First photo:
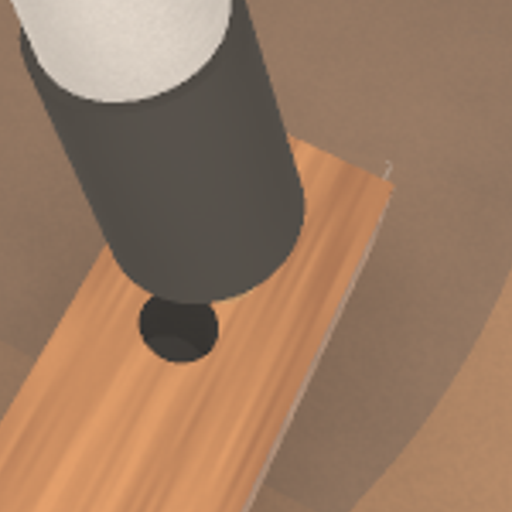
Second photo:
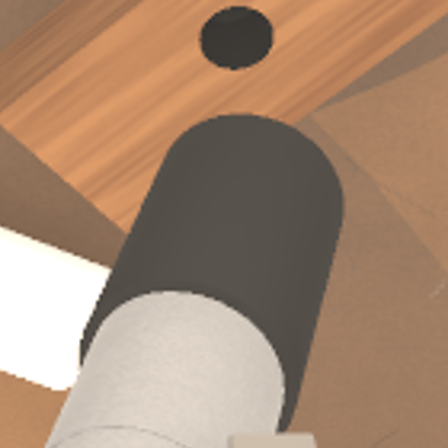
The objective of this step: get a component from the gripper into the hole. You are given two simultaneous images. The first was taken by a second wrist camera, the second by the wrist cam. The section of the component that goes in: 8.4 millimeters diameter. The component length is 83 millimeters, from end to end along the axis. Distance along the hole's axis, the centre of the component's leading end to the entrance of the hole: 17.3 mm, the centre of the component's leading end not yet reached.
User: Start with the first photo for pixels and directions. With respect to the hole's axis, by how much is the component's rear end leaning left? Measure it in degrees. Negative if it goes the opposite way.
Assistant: 18
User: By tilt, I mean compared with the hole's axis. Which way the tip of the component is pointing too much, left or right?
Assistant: It points too much to the right.
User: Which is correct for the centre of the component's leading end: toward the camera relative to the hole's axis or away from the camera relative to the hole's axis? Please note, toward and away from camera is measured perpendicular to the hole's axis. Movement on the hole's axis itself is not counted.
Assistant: Toward
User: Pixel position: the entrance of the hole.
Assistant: (178, 325)
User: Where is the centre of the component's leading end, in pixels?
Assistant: (225, 267)
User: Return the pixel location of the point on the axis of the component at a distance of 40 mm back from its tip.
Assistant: (136, 33)
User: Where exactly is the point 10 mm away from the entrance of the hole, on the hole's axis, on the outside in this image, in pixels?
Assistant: (189, 279)
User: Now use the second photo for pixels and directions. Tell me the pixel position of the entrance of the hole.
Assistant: (236, 38)
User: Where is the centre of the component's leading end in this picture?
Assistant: (267, 149)
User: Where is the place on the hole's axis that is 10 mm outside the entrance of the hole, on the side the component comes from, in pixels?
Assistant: (246, 86)
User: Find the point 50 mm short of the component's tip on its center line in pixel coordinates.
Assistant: (166, 431)
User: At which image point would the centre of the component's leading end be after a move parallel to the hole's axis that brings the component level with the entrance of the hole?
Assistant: (249, 62)
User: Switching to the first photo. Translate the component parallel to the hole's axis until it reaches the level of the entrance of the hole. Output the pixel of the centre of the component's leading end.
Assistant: (205, 349)
